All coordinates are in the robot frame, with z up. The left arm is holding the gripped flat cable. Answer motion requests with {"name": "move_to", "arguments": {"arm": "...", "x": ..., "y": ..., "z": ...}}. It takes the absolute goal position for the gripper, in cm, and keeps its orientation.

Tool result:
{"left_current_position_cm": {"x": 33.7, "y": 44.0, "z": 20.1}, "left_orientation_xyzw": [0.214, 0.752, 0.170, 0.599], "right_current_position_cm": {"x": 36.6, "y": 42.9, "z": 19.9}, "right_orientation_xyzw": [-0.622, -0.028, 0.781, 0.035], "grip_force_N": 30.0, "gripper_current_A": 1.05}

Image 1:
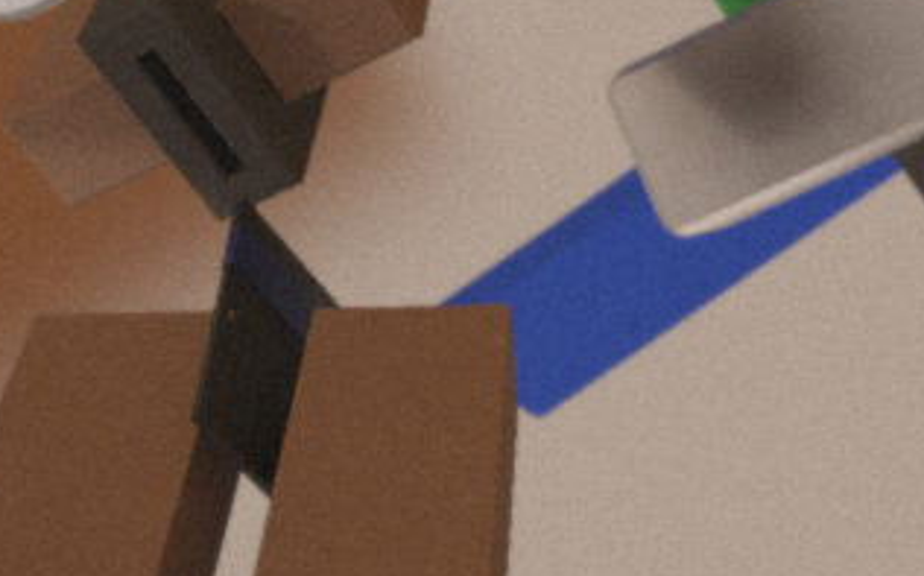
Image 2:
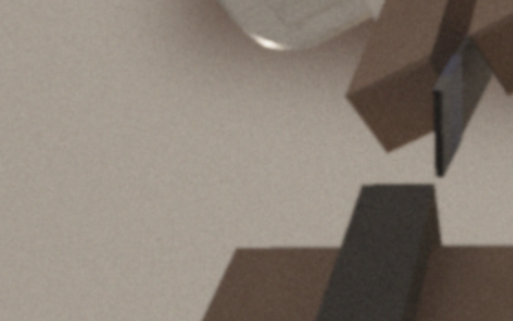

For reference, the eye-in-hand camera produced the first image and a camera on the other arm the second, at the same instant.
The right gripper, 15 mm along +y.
{"name": "move_to", "arguments": {"arm": "right", "x": 36.6, "y": 44.4, "z": 19.9}}
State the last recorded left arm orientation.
[0.214, 0.752, 0.170, 0.599]
